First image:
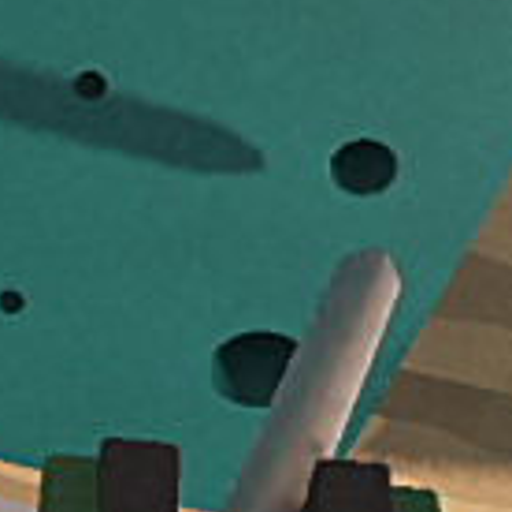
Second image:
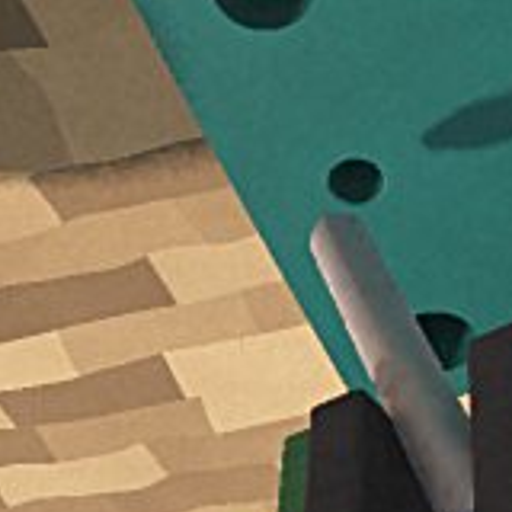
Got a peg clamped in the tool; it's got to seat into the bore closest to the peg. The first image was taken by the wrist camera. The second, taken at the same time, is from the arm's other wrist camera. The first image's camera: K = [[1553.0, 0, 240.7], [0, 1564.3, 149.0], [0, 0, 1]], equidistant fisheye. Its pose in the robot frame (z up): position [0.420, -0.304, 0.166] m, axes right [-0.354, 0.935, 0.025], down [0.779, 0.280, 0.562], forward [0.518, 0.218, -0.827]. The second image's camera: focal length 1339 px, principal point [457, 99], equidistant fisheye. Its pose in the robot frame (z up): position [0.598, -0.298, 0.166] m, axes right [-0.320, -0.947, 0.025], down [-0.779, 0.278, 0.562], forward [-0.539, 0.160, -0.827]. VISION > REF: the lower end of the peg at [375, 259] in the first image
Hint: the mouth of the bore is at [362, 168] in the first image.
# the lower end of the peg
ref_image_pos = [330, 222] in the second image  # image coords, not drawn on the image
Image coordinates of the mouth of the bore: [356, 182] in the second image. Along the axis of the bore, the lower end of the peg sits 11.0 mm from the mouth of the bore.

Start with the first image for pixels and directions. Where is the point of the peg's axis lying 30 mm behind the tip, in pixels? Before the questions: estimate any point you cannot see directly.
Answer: [293, 446]
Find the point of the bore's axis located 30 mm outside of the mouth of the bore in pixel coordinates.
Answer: [391, 358]
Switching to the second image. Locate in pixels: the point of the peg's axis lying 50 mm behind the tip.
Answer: [464, 486]
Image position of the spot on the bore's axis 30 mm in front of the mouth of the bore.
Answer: [347, 349]
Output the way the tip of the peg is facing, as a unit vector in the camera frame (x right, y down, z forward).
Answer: [-0.32, -0.40, 0.86]
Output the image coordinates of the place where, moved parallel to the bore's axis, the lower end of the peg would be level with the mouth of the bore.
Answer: [334, 167]
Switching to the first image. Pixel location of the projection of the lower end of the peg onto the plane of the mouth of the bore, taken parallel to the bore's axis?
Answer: [365, 195]
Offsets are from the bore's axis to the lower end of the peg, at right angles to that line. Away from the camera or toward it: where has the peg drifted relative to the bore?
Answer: Away from it
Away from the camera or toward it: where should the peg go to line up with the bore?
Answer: Toward it
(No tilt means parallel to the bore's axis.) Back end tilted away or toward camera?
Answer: toward
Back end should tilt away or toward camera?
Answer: away
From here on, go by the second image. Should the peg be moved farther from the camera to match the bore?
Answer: Yes
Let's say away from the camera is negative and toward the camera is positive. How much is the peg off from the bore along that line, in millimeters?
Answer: +2 mm
